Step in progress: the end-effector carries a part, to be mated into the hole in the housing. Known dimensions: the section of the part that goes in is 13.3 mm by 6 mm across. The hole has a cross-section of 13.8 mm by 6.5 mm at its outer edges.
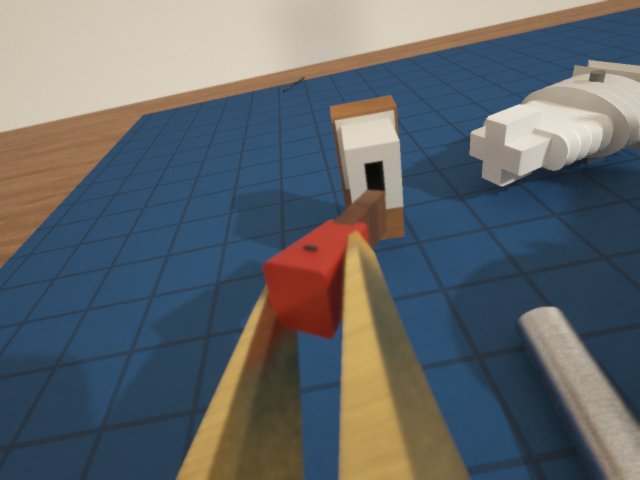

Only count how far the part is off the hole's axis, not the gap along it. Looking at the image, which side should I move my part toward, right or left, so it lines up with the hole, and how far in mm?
Right, 1.6 mm
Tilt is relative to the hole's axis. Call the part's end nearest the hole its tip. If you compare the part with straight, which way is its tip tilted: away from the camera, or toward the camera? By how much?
Away from the camera, 14 degrees
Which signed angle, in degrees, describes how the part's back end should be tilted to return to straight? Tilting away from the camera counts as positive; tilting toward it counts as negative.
+14°
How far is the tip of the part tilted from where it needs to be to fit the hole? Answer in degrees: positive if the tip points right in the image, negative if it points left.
+25°
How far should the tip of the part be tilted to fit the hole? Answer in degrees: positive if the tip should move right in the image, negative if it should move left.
-25°
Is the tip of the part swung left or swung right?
It's swung right.
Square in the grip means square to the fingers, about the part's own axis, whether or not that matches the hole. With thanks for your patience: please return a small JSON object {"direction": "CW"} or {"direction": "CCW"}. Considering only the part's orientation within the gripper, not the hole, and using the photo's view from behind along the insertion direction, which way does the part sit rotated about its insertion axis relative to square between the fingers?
{"direction": "CW"}
